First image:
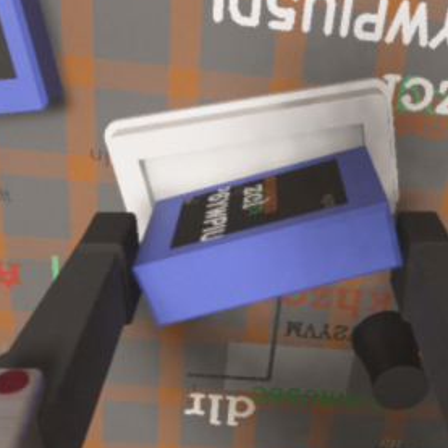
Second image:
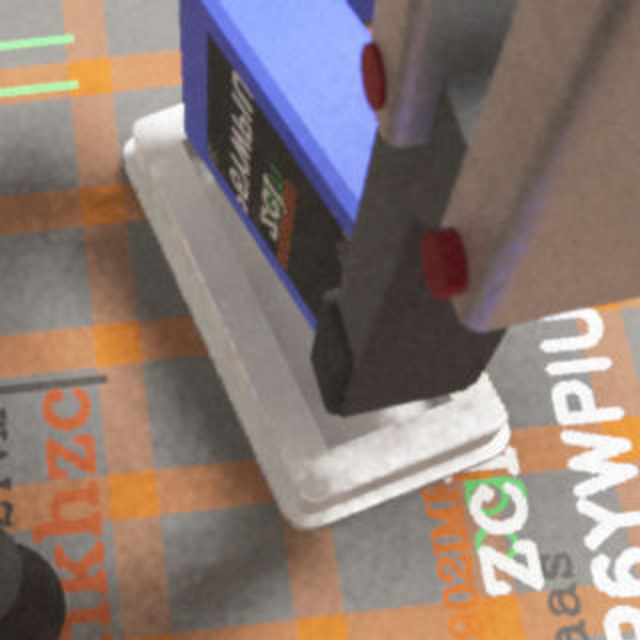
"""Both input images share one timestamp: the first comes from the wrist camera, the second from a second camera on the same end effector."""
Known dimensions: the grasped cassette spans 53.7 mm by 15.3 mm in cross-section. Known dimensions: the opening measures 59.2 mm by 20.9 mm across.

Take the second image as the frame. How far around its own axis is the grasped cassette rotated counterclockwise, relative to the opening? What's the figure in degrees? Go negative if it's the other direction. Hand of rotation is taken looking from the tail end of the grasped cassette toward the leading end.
7

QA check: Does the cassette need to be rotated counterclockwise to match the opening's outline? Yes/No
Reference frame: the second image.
No
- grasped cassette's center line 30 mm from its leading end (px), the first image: (268, 256)
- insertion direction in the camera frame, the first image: [-0.05, -0.48, 0.88]
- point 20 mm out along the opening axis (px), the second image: (324, 194)
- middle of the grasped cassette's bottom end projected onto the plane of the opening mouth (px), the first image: (267, 182)
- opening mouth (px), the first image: (257, 178)

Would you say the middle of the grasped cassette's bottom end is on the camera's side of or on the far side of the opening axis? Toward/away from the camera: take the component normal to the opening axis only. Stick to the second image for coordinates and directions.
camera's side

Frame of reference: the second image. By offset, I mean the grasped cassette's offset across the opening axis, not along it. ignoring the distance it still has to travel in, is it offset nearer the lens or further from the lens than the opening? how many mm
nearer the lens, 2.9 mm
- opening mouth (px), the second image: (311, 265)
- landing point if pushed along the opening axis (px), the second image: (308, 281)
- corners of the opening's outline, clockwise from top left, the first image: (137, 159), (363, 123), (370, 196), (158, 230)
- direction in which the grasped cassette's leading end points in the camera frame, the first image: [-0.04, -0.48, 0.88]

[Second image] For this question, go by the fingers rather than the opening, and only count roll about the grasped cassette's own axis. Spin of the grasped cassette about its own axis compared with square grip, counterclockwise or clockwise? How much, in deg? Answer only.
counterclockwise, 16°
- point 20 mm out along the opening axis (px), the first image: (257, 210)
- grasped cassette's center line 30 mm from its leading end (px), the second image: (336, 119)
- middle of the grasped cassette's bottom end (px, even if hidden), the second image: (314, 247)

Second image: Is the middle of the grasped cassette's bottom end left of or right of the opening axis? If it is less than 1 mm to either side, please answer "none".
none
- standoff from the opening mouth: 10.4 mm
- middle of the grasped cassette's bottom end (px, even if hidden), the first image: (267, 198)
